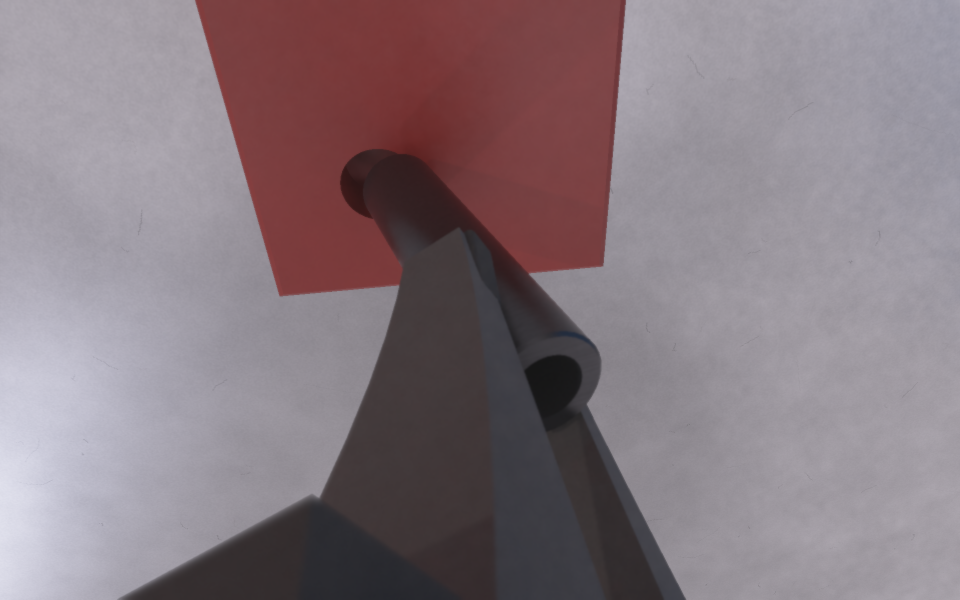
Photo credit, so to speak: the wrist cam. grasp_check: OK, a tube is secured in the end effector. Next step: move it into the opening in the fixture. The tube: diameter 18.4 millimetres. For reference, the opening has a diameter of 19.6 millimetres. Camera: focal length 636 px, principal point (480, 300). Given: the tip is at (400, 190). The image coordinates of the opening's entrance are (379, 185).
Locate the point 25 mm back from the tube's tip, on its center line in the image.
(430, 230)

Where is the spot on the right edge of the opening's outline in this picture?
(418, 187)

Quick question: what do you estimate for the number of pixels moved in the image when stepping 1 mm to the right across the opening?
4.0

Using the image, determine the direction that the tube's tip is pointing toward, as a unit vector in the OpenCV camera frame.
[-0.36, -0.48, 0.80]

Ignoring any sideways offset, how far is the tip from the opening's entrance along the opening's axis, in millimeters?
4 mm

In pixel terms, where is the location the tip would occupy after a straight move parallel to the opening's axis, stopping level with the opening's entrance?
(400, 182)

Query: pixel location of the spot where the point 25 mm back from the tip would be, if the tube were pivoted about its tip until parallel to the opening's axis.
(399, 242)

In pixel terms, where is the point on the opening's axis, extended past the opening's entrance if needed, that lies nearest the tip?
(379, 193)

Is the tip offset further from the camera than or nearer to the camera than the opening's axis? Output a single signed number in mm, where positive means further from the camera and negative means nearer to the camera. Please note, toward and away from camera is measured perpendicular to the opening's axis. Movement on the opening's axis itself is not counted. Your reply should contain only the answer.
-1

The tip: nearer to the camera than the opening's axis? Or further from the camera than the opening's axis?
nearer

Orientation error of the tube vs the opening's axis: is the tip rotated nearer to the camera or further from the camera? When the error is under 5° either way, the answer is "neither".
further

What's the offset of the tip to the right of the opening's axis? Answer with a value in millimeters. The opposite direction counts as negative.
5

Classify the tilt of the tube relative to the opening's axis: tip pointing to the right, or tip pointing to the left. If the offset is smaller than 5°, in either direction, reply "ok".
left

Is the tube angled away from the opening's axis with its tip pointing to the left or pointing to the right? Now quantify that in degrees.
14.7° left
